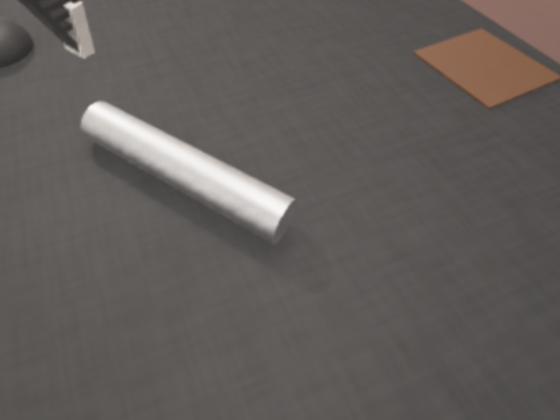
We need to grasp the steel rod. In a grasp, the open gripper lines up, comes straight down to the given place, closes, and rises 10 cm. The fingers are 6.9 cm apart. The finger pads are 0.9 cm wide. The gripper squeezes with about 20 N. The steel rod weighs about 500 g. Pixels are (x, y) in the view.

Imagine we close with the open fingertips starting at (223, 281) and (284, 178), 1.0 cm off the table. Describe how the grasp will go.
It swings in the fingers, since they grip too far from its center of mass.
